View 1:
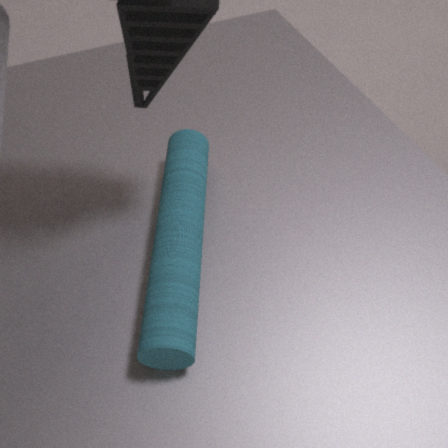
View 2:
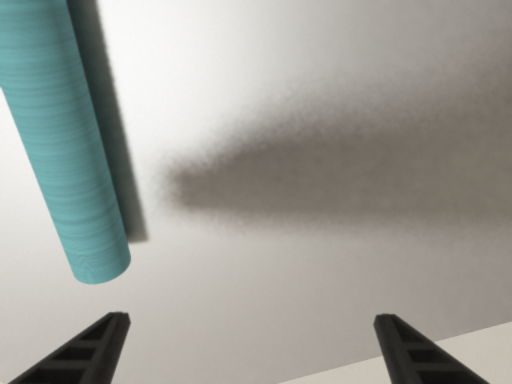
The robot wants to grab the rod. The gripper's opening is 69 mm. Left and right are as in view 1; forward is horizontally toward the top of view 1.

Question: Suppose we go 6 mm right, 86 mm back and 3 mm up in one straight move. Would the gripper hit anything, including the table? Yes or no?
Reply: No
